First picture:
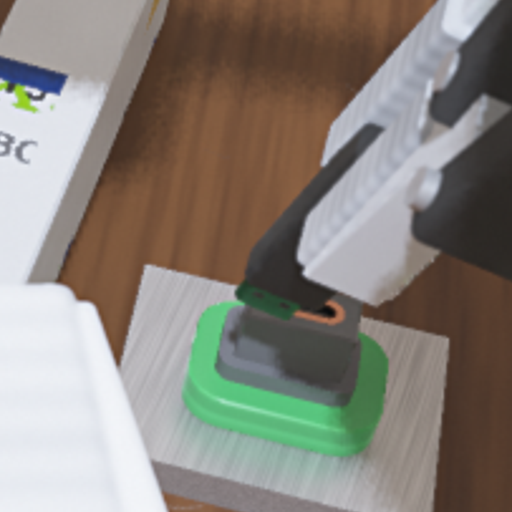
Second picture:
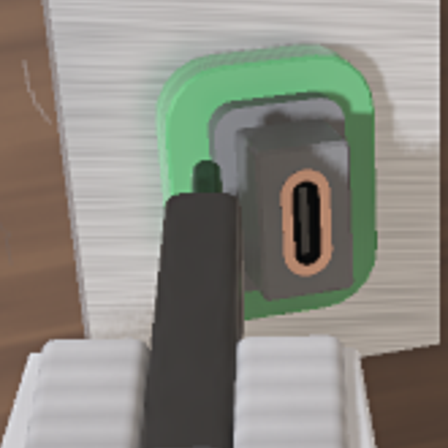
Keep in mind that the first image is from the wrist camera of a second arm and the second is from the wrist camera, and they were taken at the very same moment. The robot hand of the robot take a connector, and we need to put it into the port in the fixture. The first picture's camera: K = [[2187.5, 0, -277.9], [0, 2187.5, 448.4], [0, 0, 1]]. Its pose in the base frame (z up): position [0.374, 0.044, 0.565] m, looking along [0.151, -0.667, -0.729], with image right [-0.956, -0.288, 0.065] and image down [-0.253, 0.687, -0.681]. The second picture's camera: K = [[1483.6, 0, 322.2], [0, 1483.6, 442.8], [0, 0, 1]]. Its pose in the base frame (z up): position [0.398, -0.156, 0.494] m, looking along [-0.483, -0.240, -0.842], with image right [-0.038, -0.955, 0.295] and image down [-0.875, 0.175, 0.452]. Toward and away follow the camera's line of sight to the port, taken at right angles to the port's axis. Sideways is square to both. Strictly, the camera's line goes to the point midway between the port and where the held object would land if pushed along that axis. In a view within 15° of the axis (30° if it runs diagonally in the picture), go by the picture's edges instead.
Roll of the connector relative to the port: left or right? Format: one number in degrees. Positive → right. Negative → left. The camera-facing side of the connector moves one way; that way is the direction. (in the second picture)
0

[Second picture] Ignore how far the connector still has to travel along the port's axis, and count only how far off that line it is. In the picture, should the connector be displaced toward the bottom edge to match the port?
Yes

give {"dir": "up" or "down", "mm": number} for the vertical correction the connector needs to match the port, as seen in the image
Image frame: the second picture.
{"dir": "down", "mm": 6.1}

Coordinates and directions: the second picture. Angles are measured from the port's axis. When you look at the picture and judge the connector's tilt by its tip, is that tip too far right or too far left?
The tip is too far right.

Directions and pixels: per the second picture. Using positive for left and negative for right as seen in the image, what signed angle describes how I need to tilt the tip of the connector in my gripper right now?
15°

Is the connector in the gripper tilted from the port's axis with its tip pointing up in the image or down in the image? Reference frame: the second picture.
Up

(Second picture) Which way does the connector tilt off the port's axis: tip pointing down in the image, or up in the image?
Up
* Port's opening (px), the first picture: [305, 306]
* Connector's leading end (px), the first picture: [262, 304]
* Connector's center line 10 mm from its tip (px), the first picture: [295, 268]
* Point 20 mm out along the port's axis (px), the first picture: [345, 194]
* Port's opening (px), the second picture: [306, 223]
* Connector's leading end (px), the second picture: [208, 199]
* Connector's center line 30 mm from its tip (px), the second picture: [194, 427]
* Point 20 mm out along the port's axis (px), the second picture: [374, 301]
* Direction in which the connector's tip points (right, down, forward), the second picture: [-0.02, -0.67, 0.74]
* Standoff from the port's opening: 8.0 mm
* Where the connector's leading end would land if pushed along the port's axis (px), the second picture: [188, 172]
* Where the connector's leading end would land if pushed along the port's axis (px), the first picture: [247, 347]
